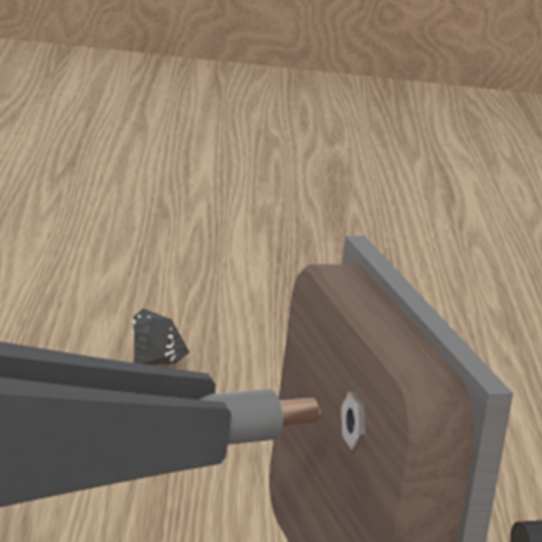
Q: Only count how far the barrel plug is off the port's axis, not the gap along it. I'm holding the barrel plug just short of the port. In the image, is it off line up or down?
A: up
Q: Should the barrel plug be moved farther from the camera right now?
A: No
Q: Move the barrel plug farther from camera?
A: No
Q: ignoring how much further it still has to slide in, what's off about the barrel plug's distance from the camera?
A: it's too far
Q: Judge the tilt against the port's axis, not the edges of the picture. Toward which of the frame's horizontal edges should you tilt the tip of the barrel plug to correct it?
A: Toward the bottom edge
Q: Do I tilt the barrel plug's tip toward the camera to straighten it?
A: Yes.
